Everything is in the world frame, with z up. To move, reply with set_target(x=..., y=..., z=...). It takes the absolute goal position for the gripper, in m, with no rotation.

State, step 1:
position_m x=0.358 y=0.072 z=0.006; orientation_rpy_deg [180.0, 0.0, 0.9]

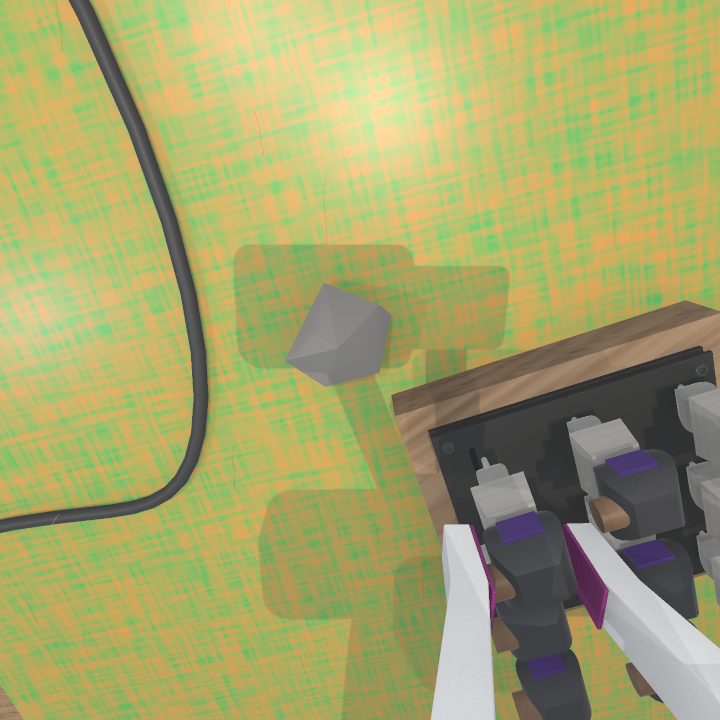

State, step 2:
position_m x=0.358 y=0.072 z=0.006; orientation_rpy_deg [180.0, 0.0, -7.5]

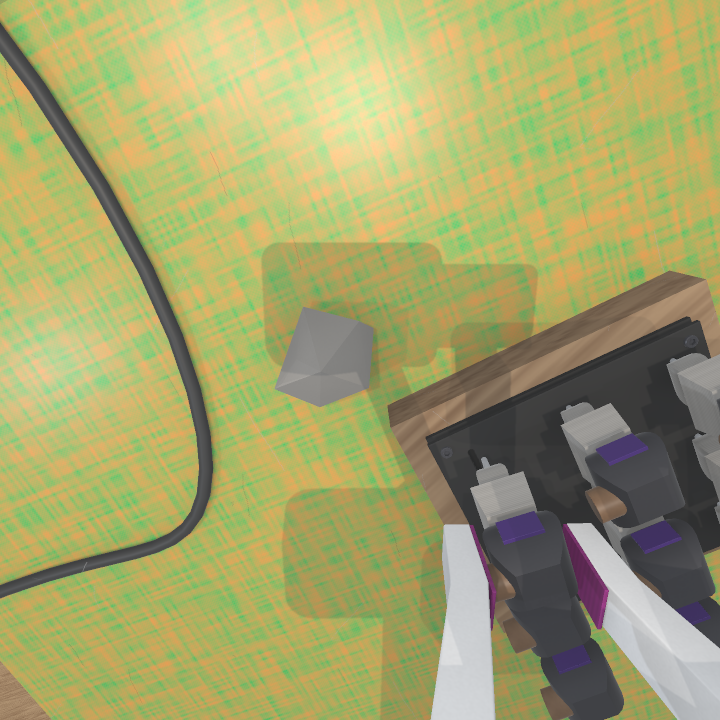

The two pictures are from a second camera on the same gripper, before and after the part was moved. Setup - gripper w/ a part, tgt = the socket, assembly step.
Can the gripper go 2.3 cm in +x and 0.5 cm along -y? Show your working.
Now at x=0.358 y=0.072 z=0.006
Move by x=0.023 y=-0.005 z=0.000
x: 0.358 + 0.023 = 0.381
y: 0.072 - 0.005 = 0.067
z: 0.006 + 0.000 = 0.006
So: set_target(x=0.381, y=0.067, z=0.006)
